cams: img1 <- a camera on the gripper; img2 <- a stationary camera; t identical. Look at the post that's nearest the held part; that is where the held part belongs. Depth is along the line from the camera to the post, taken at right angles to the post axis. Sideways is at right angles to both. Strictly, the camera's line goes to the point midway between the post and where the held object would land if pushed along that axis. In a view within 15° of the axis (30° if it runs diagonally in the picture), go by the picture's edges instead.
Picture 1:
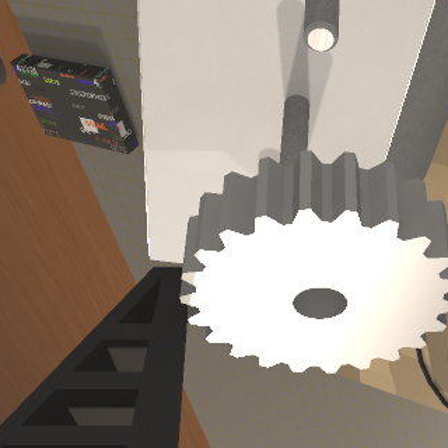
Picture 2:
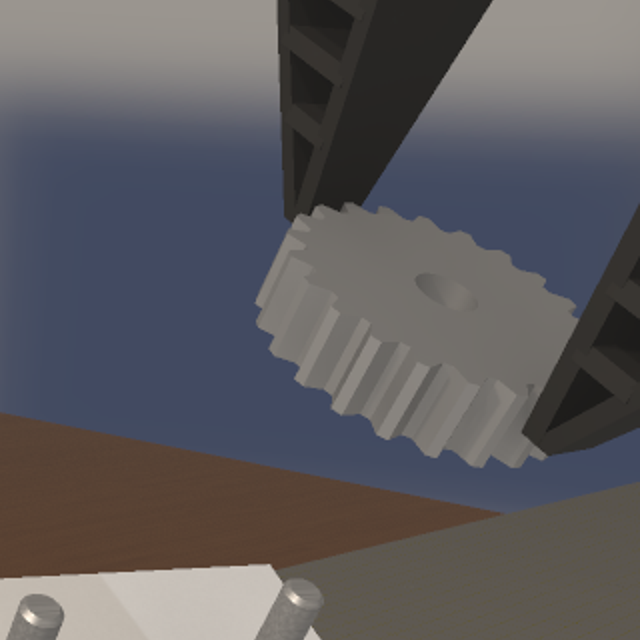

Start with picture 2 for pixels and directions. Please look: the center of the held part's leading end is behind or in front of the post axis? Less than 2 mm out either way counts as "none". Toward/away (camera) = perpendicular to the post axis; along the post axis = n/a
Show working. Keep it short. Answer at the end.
Picture 2: leading end at (408, 360), post at (305, 589)
Picture 1: leading end at (320, 248), post at (320, 39)
Let g be the gap along the axis, d the offset away from picture 2's camera, and s the offset to the right in picture 2
s ≈ -2.6 mm
In picture 2 it looks 34.7 mm out along the axis: 0.81 g + 0.59 d = 34.7
In picture 1 it looks 33.1 mm out along the axis: 0.59 g - 0.65 d - 0.47 s = 33.1
Solving: g = 47.3 mm, d = -6.1 mm
Final answer: in front

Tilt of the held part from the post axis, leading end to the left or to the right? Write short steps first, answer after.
Leading end at (408, 360)
10 mm back along its center line: (441, 301)
If it were straight, that would be at (439, 299)
The difference has a component of 2.0 px to the right
At about 7.7 px/mm, that's 2.0 / 7.7 = 0.3 mm
Its back end leans asin(0.3 / 10) = 2° that way, so its leading end points to the left
Final answer: left

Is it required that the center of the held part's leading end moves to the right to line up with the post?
yes

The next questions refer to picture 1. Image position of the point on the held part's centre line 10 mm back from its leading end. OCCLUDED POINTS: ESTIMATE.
(320, 296)

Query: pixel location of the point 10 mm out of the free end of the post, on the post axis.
(319, 73)

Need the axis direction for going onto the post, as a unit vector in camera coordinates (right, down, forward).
[0.03, -0.84, 0.54]

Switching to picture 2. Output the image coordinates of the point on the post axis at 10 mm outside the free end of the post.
(329, 544)

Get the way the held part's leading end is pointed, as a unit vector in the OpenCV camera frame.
[-0.27, 0.77, 0.58]

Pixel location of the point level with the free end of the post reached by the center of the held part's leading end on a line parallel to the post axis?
(280, 601)

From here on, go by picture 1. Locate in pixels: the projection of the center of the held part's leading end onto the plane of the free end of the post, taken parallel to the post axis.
(326, 67)
